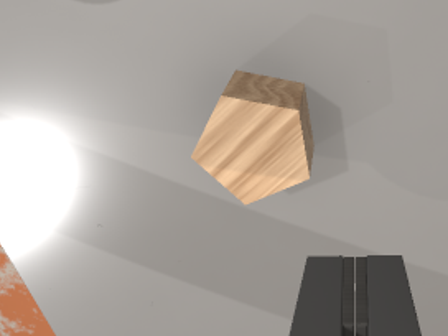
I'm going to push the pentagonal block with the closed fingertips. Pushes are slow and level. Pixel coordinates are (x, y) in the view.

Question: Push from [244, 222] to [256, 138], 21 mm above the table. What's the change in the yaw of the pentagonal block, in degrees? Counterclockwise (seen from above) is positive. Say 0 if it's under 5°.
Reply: 0
